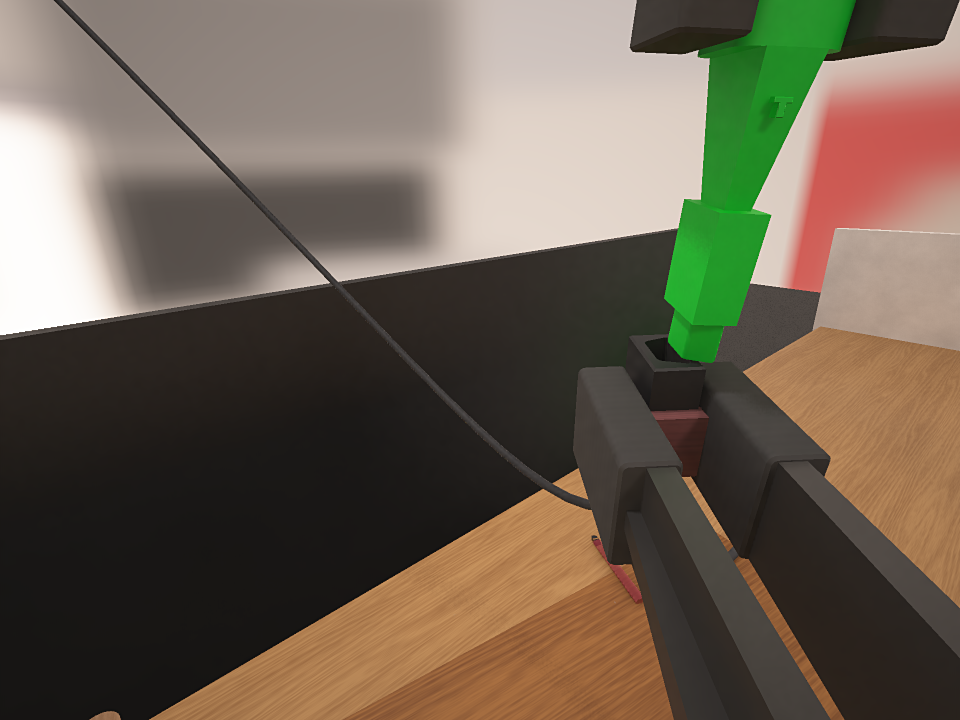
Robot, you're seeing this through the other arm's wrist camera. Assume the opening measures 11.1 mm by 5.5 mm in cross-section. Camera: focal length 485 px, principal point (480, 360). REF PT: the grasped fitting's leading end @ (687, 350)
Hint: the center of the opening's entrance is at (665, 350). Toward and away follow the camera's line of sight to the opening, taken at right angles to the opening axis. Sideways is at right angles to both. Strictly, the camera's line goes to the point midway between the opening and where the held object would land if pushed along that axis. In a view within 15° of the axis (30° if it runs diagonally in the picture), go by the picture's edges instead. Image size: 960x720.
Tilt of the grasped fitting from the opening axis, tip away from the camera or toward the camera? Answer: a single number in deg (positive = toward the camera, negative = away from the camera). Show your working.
Tip at (687, 350)
50 mm back along its center line: (770, 25)
If it were straight, that would be at (746, 24)
The difference has a component of 2.0 px away from the camera
At about 1.03 px/mm, that's 2.0 / 1.03 = 1.9 mm
Its tail end leans asin(1.9 / 50) = 2° that way, so its tip points toward the camera
Answer: 2
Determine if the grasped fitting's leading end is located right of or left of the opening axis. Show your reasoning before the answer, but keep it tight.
Tip at (687, 350), opening at (665, 350)
Gap along the axis ≈ 0.4 mm
Pushed straight in, it lands at (687, 351)
Its miss has a component of 22.5 px right
Scale that way ≈ 5.77 px/mm
Offset = 22.5 / 5.77 = 3.9 mm
Answer: right
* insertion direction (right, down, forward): [0.03, 0.89, 0.46]
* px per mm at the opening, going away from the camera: 2.3
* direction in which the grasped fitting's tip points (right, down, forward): [-0.04, 0.89, 0.45]
